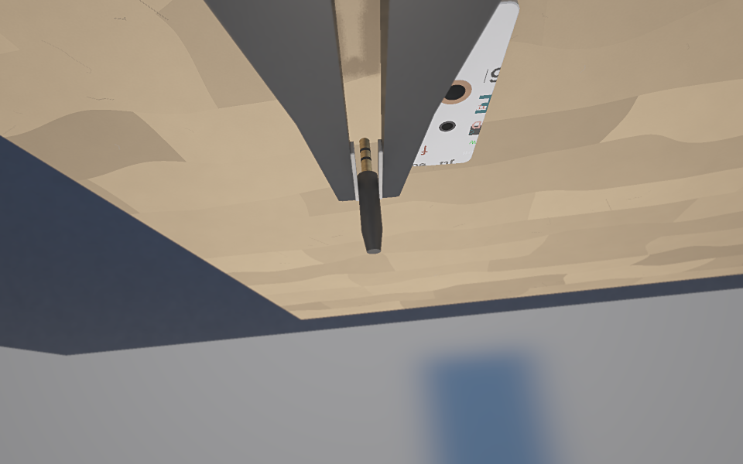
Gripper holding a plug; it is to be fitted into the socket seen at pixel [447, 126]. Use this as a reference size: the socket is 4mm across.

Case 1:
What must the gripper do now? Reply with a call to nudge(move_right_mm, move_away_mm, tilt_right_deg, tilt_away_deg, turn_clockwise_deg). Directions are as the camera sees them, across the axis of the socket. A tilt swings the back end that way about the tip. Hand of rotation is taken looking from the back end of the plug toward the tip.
nudge(28.6, 6.5, -1, -1, 0)
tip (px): x=364, y=139
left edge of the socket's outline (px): x=441, y=127
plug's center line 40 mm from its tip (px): x=373, y=250
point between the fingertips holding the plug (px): x=368, y=194
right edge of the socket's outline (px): x=453, y=125
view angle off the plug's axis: 55°
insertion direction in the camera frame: [-0.07, -0.92, 0.38]
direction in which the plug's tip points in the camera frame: [-0.08, -0.93, 0.37]
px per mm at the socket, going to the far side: 1.8
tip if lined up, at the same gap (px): x=449, y=138
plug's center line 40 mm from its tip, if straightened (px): x=372, y=250
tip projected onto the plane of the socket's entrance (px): x=363, y=127
